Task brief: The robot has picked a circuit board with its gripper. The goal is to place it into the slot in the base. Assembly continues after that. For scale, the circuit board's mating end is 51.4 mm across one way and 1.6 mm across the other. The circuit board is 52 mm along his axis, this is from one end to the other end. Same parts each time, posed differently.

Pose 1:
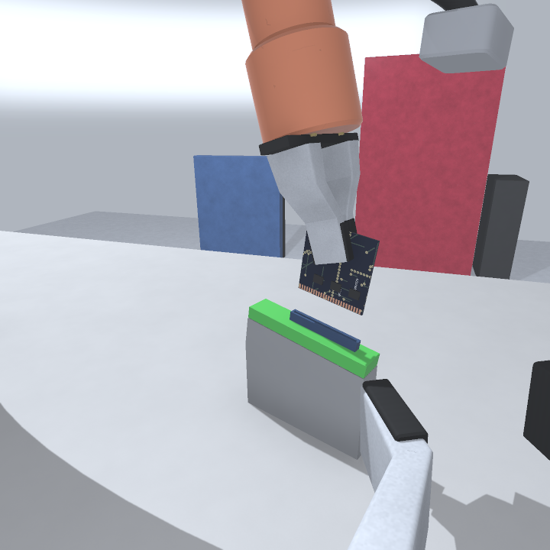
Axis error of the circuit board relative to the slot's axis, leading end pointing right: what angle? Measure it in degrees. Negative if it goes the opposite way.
0.0
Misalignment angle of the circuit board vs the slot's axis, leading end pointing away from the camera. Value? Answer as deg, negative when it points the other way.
0.0
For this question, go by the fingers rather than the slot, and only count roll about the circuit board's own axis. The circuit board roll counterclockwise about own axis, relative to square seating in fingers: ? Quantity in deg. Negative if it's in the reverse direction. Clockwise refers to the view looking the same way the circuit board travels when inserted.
-2.5
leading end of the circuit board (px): (329, 300)
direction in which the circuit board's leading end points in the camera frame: [-0.10, 0.90, 0.43]

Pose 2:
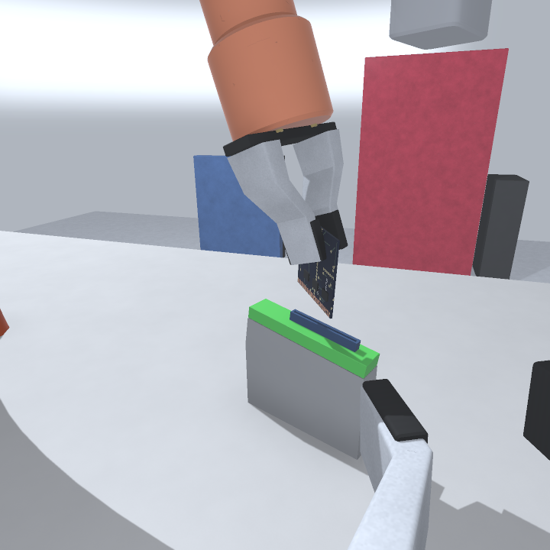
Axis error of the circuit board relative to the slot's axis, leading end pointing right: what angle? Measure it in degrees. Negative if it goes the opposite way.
4.6
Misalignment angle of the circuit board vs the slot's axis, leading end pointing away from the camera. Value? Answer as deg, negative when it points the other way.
3.0
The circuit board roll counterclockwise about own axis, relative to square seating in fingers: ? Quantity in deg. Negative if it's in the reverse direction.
-31.2
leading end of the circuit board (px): (313, 298)
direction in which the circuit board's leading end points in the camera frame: [-0.02, 0.89, 0.46]

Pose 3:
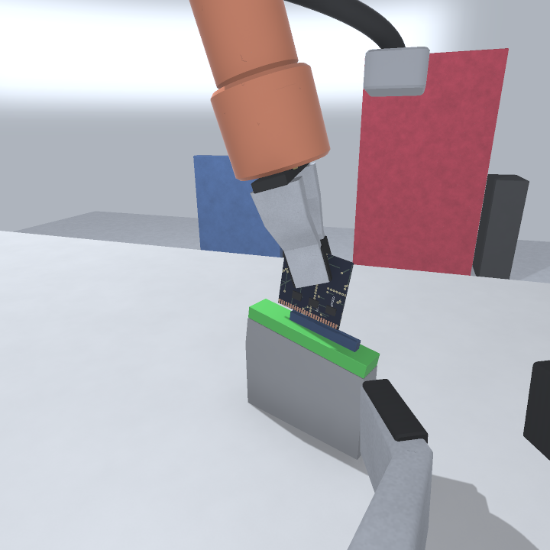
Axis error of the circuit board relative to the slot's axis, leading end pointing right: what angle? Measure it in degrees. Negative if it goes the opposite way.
-0.9
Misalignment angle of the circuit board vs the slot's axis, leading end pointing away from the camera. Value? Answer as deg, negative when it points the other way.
1.7
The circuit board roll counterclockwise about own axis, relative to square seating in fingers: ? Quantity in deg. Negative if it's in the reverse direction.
-21.9
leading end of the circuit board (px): (307, 315)
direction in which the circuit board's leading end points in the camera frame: [-0.11, 0.88, 0.45]

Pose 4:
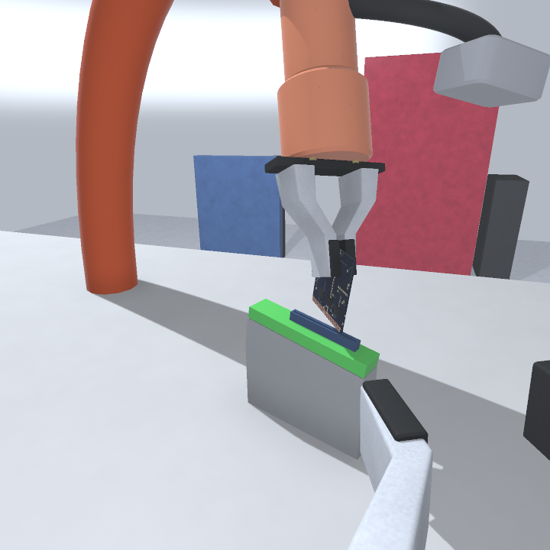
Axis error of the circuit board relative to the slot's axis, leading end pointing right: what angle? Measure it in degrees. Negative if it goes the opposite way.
0.5
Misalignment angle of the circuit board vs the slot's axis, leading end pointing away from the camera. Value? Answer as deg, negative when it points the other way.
-3.0
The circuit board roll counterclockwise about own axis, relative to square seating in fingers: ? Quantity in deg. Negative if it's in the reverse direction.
-7.9
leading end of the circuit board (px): (325, 315)
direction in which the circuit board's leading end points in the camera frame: [-0.11, 0.92, 0.38]

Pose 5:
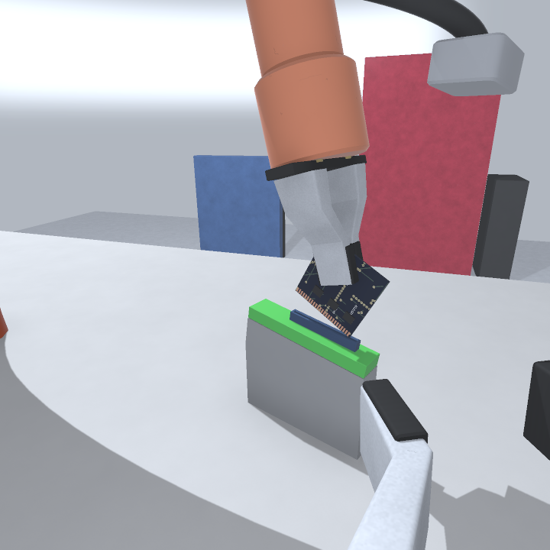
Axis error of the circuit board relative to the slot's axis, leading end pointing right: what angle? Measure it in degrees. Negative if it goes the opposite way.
-17.5
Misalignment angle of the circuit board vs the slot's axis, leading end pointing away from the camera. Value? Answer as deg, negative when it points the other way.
8.4
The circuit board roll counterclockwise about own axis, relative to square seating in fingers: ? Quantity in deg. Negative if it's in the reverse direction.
-0.1
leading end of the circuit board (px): (321, 313)
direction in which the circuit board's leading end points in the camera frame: [-0.36, 0.74, 0.57]

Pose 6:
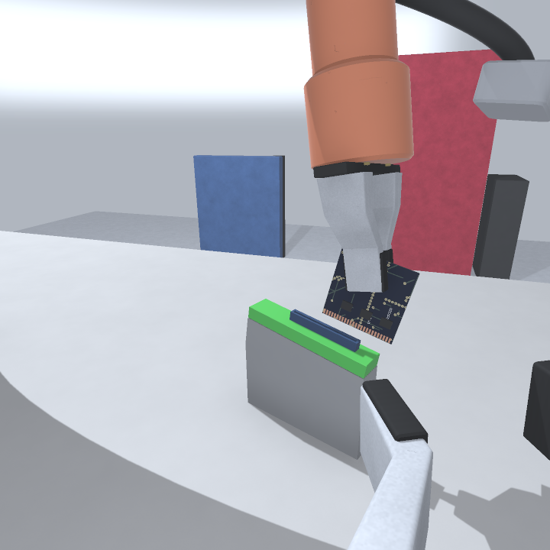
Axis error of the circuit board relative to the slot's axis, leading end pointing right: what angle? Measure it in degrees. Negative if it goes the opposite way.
-6.0
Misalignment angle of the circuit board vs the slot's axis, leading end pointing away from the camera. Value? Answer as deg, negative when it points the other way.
-3.4
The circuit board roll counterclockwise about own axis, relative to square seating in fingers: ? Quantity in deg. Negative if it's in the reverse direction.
6.1
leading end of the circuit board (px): (355, 327)
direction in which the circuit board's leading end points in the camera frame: [-0.22, 0.90, 0.39]

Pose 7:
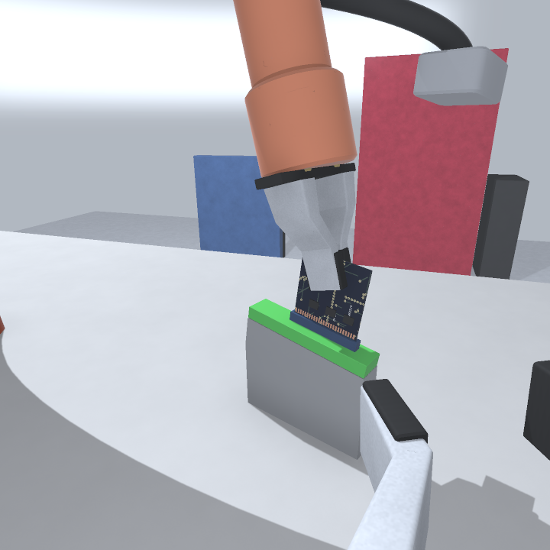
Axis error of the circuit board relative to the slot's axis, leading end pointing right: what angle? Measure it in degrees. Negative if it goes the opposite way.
0.0
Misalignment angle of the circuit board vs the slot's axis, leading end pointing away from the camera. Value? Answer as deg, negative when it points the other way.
0.0
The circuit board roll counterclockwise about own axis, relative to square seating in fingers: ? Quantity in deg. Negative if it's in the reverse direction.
0.0
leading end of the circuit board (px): (324, 325)
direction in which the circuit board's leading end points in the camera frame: [-0.10, 0.90, 0.42]

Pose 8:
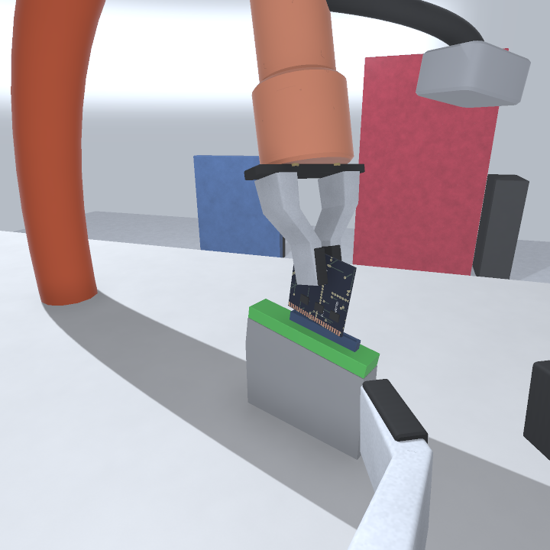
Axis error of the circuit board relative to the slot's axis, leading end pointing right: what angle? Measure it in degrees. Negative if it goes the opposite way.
0.2
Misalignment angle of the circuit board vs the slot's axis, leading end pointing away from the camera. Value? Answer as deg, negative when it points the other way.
0.0
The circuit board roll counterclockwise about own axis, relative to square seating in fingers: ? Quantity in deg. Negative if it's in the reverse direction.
10.8
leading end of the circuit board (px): (313, 320)
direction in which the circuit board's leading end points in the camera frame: [-0.10, 0.90, 0.42]
